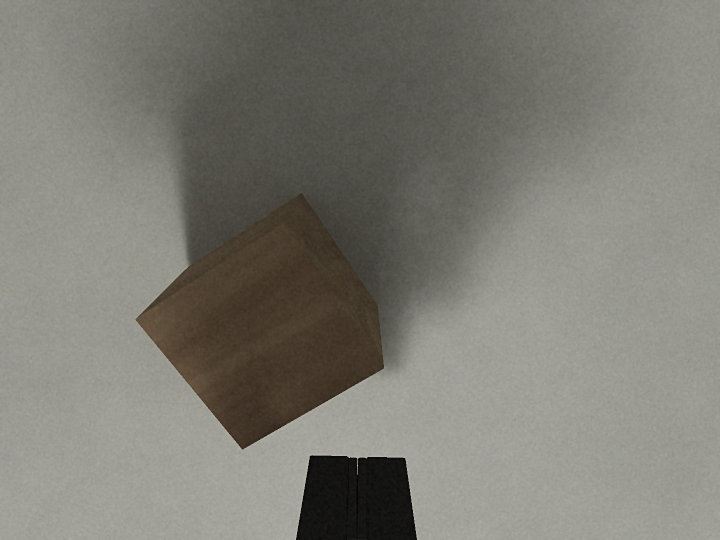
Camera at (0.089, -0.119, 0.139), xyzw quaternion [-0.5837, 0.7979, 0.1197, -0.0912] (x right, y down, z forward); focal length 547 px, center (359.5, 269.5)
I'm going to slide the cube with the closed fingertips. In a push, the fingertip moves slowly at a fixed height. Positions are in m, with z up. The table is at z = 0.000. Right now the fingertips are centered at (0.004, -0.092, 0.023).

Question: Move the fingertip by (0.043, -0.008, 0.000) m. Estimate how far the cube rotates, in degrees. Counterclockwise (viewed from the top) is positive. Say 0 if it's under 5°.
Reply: 20
